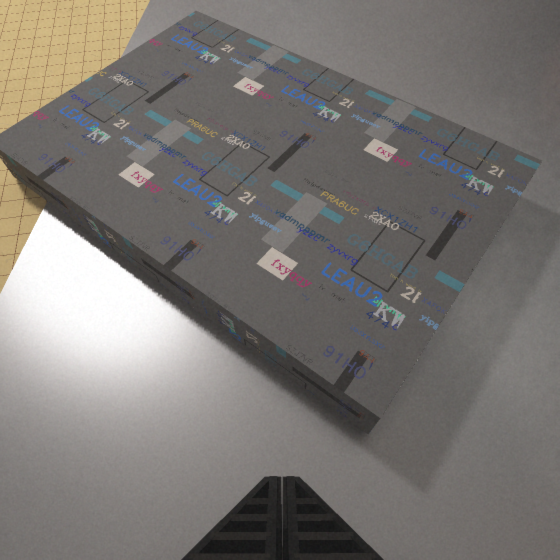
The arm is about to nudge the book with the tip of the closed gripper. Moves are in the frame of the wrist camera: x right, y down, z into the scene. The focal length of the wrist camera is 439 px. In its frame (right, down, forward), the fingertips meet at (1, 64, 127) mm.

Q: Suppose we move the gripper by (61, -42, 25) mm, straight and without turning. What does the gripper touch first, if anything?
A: The book

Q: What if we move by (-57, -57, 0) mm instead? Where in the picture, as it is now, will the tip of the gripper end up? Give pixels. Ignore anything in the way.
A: (86, 302)
